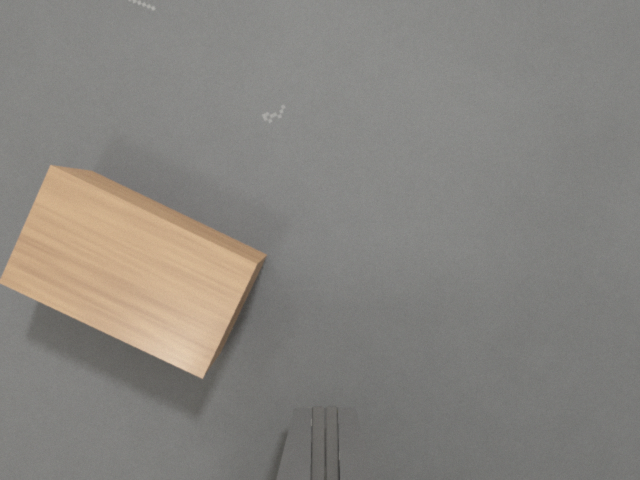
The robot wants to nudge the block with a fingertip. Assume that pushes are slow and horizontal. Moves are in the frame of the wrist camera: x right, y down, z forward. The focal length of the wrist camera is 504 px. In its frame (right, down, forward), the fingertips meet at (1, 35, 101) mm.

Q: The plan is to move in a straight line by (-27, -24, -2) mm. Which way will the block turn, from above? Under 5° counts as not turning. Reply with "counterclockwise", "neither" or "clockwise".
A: neither

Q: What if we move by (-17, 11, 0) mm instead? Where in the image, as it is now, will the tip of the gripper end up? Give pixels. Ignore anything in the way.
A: (238, 470)

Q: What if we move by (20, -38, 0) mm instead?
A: (422, 225)

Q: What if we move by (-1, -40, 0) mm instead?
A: (319, 215)
